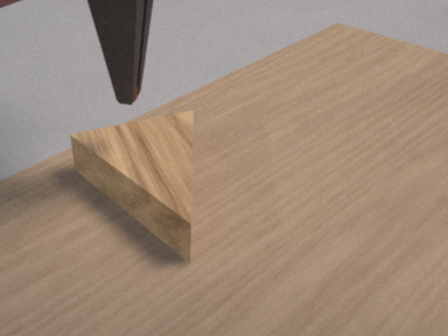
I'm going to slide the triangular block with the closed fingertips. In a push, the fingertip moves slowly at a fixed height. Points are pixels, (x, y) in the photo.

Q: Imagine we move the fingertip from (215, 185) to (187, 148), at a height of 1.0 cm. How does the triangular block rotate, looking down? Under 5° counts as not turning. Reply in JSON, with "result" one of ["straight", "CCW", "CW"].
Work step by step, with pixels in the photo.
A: In the photo, it goes mostly up.
The center of mass is at (149, 168).
The push's line passes right of the center of mass.
Pushing up, right of the center of mass, turns it counterclockwise.
Answer: {"result": "CCW"}
